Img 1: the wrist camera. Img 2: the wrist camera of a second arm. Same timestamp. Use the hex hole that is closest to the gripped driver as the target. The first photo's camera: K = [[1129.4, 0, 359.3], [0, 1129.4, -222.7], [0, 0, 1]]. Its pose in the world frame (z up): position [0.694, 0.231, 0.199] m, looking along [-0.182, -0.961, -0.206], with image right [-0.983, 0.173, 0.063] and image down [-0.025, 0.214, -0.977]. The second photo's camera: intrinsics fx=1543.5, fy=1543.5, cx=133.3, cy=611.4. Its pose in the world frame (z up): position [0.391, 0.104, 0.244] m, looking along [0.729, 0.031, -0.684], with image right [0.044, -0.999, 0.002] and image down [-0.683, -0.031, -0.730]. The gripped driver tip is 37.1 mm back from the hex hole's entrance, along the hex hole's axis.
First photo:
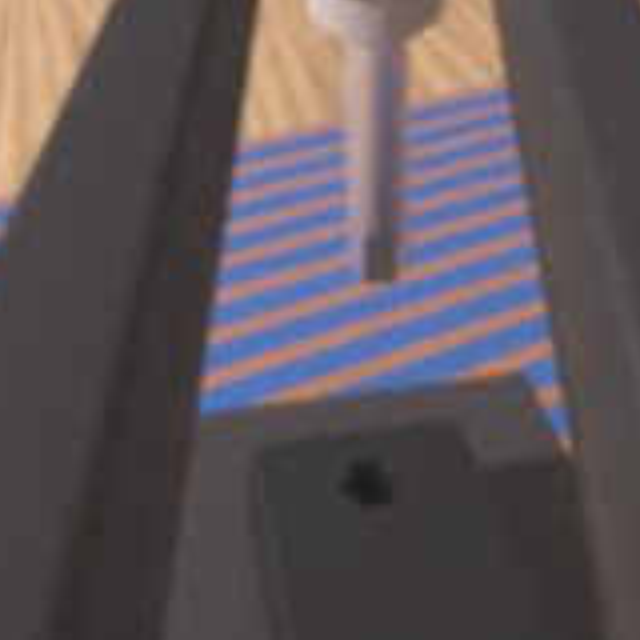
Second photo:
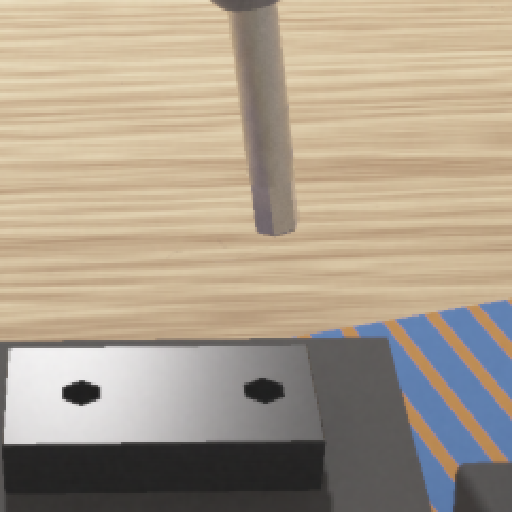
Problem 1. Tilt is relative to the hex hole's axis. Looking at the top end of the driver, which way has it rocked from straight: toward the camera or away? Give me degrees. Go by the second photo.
Away from the camera, 6°
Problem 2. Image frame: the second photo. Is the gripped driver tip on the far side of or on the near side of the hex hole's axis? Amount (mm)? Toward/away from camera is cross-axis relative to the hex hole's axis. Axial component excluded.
far side, 1.2 mm
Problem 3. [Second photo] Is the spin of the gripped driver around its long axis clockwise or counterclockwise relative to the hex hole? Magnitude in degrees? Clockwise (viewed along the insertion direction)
clockwise, 14 degrees
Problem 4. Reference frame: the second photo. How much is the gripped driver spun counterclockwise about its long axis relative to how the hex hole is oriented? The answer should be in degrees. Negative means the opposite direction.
-14
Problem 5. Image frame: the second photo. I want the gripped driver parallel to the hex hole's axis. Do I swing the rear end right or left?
right
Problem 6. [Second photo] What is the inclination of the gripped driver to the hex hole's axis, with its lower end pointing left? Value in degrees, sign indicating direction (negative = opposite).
-10
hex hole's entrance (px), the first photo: [371, 483]
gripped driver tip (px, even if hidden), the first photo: [379, 266]
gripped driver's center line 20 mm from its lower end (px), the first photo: [378, 157]
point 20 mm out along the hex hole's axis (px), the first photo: [380, 369]
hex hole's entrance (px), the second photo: [264, 390]
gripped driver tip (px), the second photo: [277, 228]
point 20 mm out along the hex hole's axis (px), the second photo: [269, 307]
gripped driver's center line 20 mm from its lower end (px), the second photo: [266, 126]
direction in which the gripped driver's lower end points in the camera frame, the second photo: [0.16, 0.79, 0.59]
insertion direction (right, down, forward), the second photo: [0.00, 0.73, 0.68]
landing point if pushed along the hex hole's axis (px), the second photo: [266, 387]
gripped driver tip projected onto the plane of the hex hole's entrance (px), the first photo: [363, 481]
